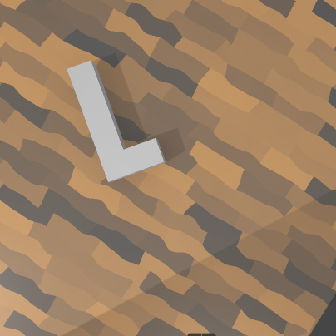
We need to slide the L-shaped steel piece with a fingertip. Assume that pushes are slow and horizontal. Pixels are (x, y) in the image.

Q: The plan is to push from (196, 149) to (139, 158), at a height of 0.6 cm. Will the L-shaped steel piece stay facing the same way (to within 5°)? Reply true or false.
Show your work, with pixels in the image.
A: In the image, it goes mostly left.
The center of mass is at (111, 129).
The push's line passes below the center of mass.
Pushing left, below the center of mass, turns it clockwise.
Answer: false
